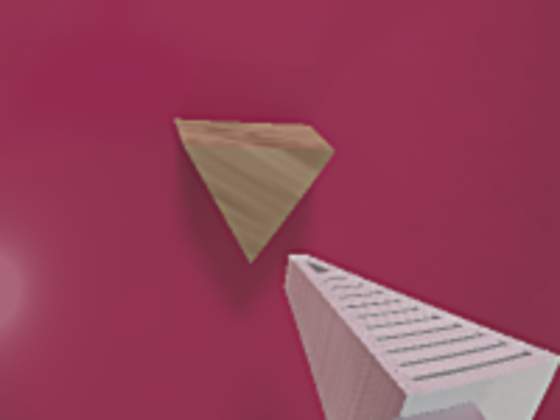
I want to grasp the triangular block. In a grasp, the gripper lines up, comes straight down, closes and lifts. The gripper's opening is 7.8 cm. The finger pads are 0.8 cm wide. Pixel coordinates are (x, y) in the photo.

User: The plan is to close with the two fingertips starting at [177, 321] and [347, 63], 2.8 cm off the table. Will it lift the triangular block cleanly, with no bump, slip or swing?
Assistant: No
